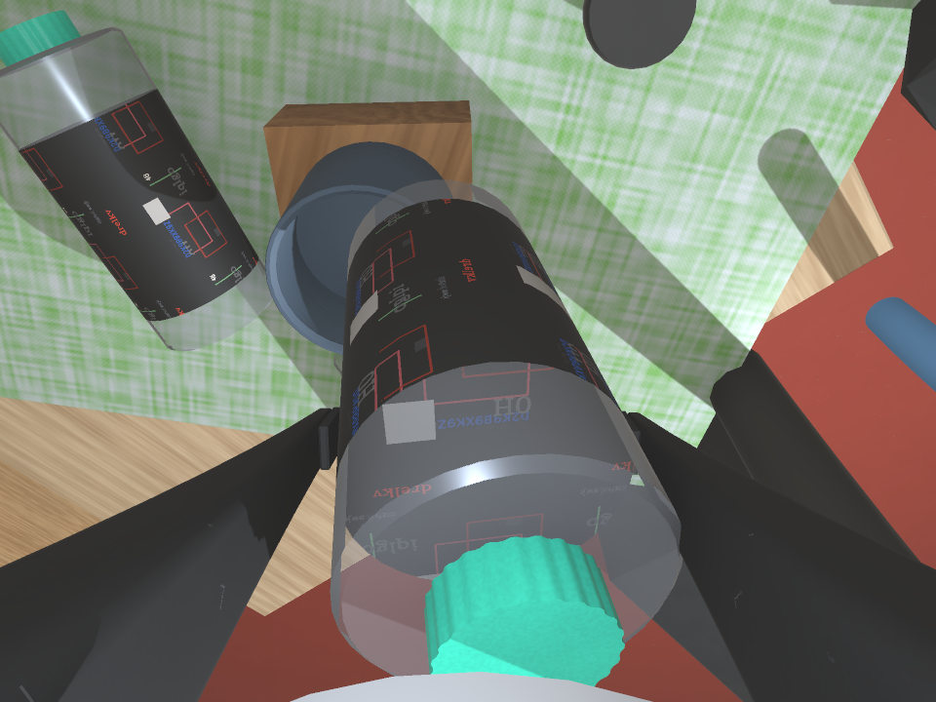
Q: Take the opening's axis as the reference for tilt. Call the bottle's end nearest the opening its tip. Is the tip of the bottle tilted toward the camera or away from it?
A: away
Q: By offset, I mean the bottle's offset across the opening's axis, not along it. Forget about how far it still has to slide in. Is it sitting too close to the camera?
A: Yes
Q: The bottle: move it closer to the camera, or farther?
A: Farther
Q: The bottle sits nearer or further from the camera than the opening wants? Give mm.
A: Nearer, 21 mm.
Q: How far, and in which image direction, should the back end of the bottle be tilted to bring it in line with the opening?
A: 6° to the left
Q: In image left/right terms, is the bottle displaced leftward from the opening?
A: No
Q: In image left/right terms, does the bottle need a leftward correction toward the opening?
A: Yes
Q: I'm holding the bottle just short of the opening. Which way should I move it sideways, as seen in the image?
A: Left.
